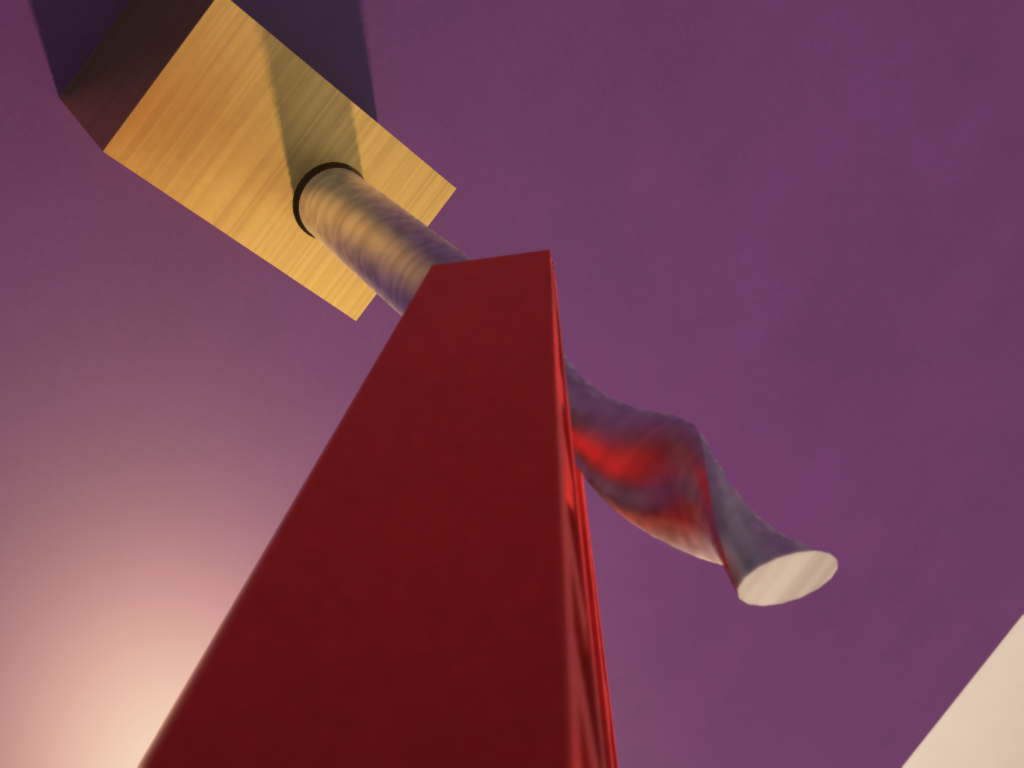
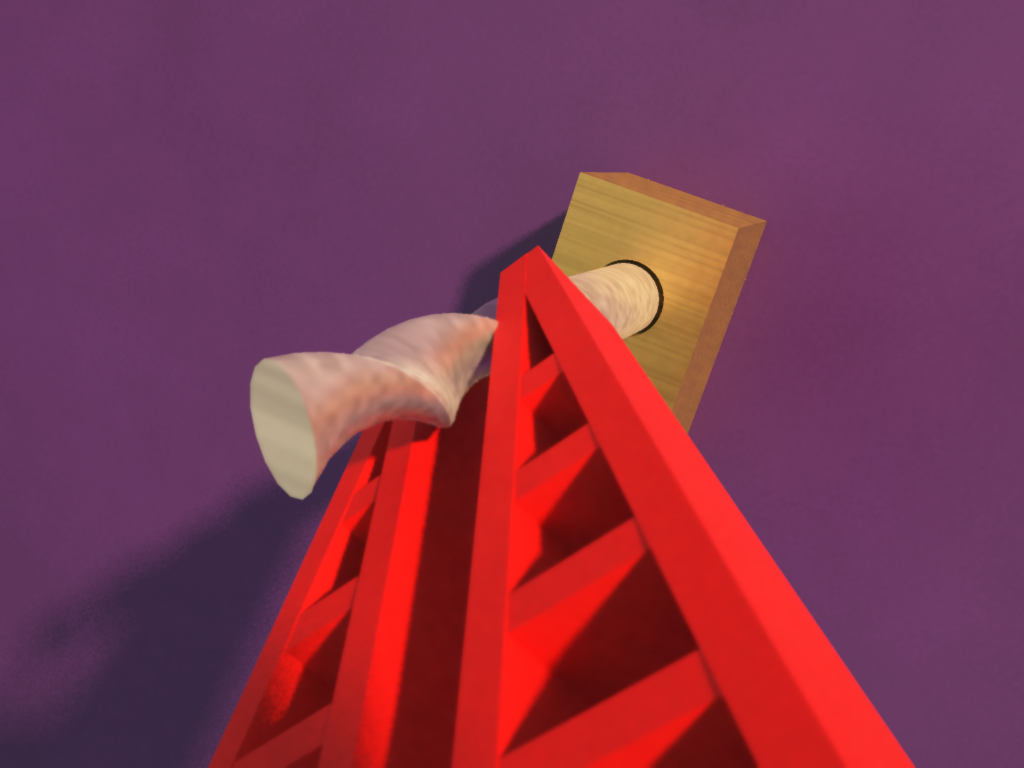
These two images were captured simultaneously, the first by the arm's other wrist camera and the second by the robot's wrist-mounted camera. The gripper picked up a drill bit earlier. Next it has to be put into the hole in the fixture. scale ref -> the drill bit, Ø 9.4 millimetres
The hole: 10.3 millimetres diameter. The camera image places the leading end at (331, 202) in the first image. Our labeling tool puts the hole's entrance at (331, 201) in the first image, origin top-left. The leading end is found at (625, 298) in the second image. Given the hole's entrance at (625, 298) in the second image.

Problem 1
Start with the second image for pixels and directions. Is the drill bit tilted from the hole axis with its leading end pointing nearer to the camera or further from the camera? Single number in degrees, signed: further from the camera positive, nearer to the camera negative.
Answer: 0

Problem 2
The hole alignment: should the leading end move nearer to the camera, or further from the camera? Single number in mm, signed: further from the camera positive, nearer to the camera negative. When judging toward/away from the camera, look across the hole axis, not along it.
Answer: 0
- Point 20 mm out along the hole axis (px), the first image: (396, 255)
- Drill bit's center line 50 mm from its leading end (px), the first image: (528, 363)
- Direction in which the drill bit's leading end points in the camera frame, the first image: [-0.49, -0.42, 0.77]
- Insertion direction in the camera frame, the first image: [-0.49, -0.42, 0.77]
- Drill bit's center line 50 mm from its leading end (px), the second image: (489, 350)
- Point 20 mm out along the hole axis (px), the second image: (582, 314)
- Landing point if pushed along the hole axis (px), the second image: (625, 298)
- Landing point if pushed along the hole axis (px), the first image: (331, 201)
